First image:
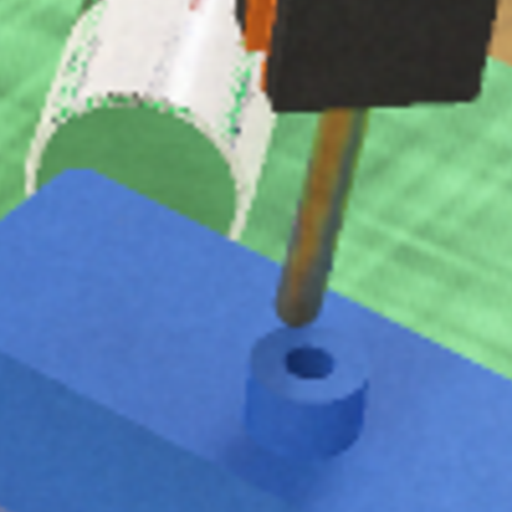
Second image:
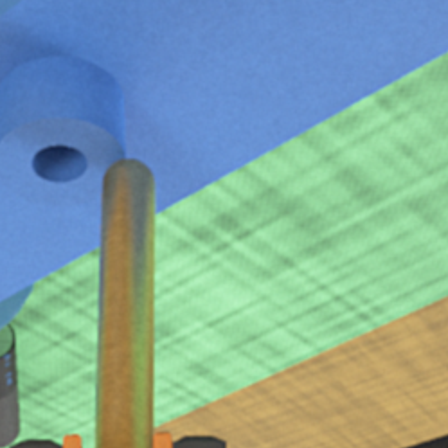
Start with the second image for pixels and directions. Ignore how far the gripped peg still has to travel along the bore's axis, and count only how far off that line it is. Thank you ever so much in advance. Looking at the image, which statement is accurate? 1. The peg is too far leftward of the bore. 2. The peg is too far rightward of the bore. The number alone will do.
2
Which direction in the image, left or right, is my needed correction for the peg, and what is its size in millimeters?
Left, 6.4 mm
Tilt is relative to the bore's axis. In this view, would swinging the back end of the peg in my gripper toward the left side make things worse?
Yes
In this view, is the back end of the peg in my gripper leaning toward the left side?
Yes
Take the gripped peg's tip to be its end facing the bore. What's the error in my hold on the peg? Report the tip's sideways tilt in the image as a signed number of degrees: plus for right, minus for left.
2°
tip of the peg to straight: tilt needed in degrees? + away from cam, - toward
+5°
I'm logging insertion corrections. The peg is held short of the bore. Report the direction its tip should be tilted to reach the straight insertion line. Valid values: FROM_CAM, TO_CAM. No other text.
FROM_CAM
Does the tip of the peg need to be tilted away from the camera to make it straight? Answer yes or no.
yes
